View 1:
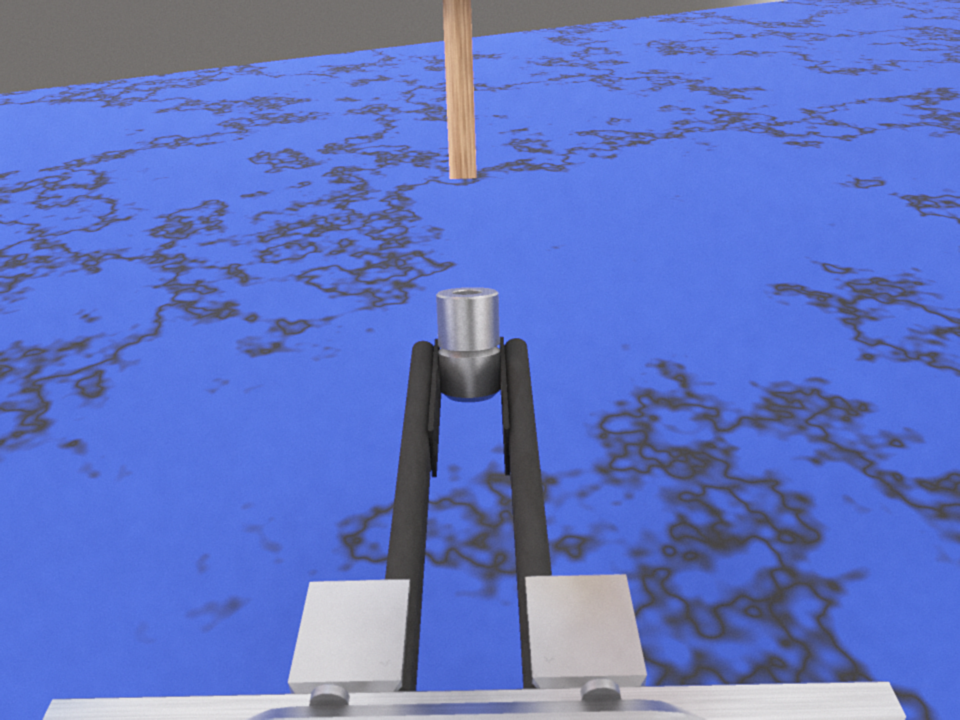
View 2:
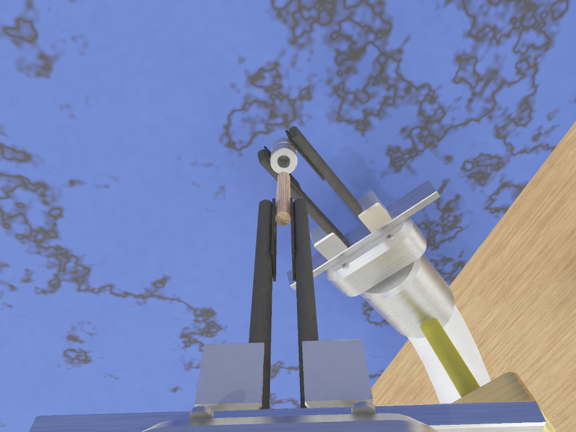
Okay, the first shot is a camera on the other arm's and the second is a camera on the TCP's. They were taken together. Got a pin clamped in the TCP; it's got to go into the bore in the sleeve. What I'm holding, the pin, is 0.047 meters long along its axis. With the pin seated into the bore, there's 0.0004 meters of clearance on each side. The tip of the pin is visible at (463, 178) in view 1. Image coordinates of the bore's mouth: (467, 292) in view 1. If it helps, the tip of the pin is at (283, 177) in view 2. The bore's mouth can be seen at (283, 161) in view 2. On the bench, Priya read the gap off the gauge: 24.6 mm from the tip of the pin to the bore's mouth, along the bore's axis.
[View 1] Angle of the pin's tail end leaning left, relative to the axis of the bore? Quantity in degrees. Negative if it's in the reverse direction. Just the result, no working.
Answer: 0
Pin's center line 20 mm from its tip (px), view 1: (459, 79)
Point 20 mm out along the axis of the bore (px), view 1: (464, 200)
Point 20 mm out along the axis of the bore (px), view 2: (283, 174)
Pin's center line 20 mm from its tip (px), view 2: (283, 192)
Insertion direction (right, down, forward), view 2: [0.00, -0.40, 0.92]
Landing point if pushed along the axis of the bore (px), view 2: (284, 162)
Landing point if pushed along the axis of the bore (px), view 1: (467, 292)
